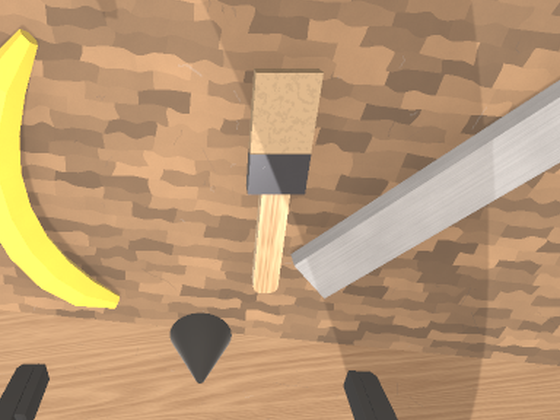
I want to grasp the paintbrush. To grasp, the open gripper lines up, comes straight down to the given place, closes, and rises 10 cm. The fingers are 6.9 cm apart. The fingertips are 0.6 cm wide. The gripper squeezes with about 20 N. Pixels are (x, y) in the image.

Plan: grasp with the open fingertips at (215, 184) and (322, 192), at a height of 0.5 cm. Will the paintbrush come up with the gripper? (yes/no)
yes
